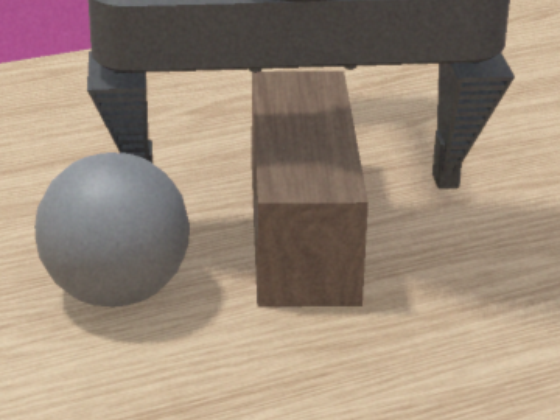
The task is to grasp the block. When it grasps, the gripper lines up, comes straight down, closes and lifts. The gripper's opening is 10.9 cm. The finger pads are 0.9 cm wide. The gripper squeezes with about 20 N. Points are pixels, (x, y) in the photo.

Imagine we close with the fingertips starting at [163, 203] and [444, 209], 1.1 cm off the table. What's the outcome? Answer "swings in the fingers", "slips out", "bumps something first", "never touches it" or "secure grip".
secure grip
